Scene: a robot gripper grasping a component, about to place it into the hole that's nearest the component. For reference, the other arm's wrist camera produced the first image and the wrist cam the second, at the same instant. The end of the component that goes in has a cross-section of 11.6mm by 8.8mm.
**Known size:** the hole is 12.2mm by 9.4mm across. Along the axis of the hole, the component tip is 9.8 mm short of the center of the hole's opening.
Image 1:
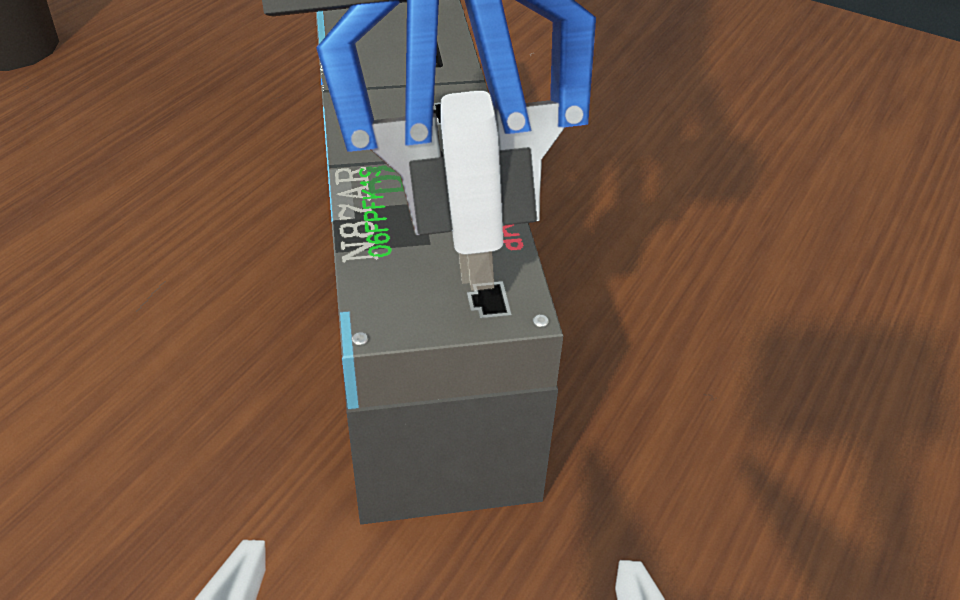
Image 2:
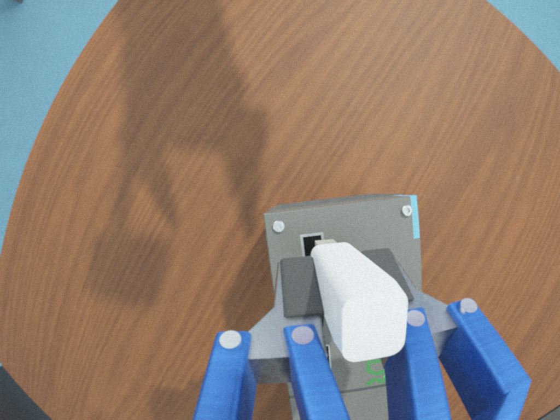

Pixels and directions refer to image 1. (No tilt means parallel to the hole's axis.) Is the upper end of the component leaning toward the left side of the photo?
Yes
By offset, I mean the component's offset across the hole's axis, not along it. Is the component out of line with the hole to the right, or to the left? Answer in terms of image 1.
left
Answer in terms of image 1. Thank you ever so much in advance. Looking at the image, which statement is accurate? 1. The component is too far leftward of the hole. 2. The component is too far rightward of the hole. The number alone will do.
1
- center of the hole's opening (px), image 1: (491, 299)
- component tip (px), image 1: (480, 276)
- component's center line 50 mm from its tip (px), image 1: (469, 129)
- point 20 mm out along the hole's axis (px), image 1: (494, 248)
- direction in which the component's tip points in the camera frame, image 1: [0.06, 0.72, 0.69]
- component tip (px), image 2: (324, 255)
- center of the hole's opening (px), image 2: (313, 251)
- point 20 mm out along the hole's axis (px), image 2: (316, 263)
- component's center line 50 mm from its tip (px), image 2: (365, 313)
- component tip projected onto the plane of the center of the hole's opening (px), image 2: (322, 250)
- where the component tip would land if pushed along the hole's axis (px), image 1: (479, 300)
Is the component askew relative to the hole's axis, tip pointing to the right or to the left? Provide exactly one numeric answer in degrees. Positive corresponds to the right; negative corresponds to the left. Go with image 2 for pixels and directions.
-5
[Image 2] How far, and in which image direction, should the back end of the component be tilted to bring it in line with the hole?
5° to the left
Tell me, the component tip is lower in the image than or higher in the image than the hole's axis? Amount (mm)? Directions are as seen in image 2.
0 mm
